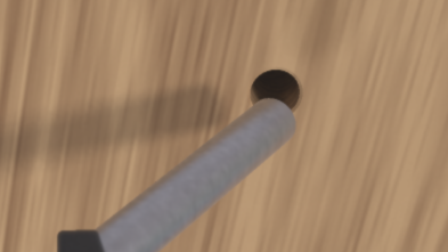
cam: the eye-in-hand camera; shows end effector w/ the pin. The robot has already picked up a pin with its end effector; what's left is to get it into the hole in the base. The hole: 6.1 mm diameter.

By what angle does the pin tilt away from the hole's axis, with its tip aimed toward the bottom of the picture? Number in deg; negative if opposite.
-14

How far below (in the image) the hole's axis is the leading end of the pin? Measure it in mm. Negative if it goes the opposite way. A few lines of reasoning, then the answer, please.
Tip at (272, 121), hole at (274, 93)
Gap along the axis ≈ 10.3 mm
Pushed straight in, it lands at (273, 102)
Its miss has a component of 8.8 px toward the bottom of the picture
Scale that way ≈ 7.77 px/mm
Offset = 8.8 / 7.77 = 1.1 mm
Final answer: 1.1

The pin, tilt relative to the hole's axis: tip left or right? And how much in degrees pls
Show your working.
Tip at (272, 121)
30 mm back along its center line: (127, 241)
If it were straight, that would be at (271, 198)
The difference has a component of 141.8 px left
At about 10.59 px/mm, that's 141.8 / 10.59 = 13.4 mm
Its tail end leans asin(13.4 / 30) = 27° that way, so its tip points right
Final answer: right, 27°

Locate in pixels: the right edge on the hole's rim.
(299, 95)

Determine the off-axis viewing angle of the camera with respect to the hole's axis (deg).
12°

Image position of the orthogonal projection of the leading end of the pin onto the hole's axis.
(274, 112)
